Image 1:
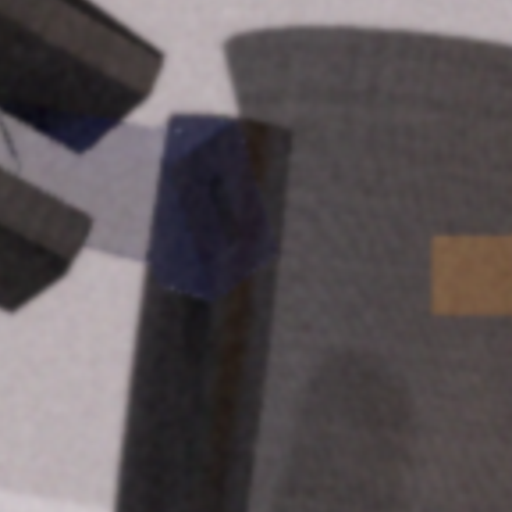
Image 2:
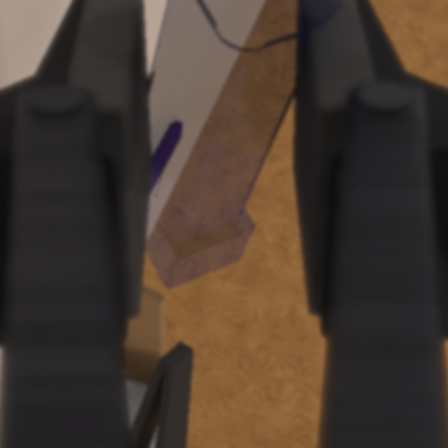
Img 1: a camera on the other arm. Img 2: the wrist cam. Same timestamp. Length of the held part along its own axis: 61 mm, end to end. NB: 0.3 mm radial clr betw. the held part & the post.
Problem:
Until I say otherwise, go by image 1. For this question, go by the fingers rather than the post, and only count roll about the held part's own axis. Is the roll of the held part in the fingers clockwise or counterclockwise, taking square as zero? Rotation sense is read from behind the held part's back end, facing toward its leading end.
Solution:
counterclockwise
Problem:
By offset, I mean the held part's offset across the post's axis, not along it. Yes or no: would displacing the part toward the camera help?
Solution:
No
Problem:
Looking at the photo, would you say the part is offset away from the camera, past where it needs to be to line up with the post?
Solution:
No
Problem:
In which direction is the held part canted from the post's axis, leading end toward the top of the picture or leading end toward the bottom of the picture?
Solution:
down
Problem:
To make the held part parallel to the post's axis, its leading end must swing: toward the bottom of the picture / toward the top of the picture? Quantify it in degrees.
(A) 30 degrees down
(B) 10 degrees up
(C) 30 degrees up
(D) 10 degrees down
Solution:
B
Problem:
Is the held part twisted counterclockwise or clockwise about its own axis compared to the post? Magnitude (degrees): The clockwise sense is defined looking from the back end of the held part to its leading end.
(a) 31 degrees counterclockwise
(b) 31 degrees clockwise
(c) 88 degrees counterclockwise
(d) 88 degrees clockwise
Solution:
b
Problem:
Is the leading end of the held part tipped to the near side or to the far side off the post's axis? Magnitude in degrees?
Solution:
near side, 1 degree
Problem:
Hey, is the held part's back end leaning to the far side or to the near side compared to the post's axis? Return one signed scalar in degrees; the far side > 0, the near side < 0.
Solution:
+1
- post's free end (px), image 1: (437, 275)
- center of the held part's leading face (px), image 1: (225, 211)
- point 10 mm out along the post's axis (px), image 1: (366, 275)
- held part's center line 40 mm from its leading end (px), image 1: (18, 166)
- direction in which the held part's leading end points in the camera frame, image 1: [0.71, 0.17, -0.68]
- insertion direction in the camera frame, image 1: [0.73, 0.00, -0.68]
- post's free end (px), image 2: (142, 288)
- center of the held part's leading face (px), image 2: (174, 219)
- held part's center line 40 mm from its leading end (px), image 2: (232, 48)
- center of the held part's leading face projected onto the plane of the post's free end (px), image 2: (173, 320)
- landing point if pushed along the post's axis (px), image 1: (424, 204)
